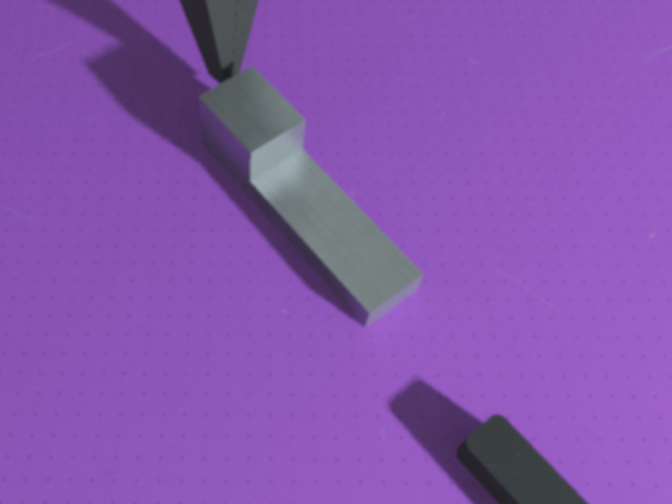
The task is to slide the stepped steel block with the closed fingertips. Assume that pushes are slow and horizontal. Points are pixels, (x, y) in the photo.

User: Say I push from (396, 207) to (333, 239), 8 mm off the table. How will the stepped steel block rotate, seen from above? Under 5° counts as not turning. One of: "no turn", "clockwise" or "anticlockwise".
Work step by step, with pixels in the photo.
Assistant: In the photo, it goes mostly left.
The center of mass is at (287, 178). Projected to the push's height, it's at (287, 186).
The push's line passes below the center of mass.
Pushing left, below the center of mass, turns it clockwise.
Answer: clockwise
